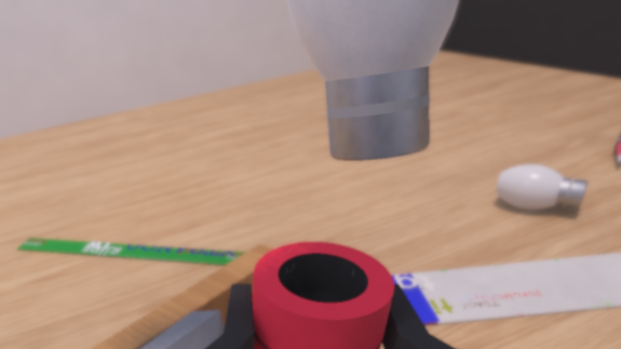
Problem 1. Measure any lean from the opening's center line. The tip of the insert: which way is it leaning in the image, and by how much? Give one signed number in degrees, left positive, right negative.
-12°

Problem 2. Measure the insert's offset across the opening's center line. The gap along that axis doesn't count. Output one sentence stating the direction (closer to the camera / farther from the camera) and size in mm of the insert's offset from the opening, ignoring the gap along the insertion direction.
The insert is 2.4 mm closer to the camera.

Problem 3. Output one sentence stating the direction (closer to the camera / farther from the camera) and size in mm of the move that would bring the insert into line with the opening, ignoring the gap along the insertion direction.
Move it 2.4 mm farther from the camera.

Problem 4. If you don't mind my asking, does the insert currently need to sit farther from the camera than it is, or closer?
farther

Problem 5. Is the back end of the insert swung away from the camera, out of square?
Yes

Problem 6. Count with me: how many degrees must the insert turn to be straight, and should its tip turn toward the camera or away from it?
12 degrees, away from the camera.

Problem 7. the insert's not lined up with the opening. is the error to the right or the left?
to the right
